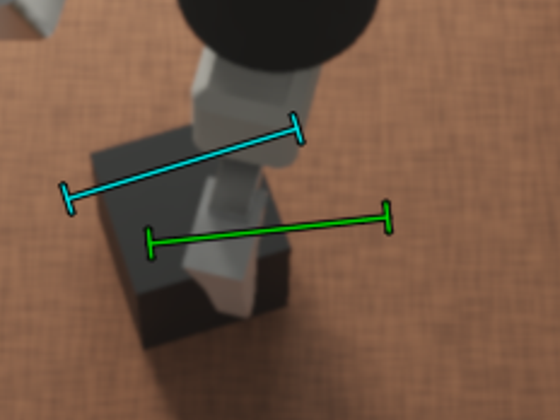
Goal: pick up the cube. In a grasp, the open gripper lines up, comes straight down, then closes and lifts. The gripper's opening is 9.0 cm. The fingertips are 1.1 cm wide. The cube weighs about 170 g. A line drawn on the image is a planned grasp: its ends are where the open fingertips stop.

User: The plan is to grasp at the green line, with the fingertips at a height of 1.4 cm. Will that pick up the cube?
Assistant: No
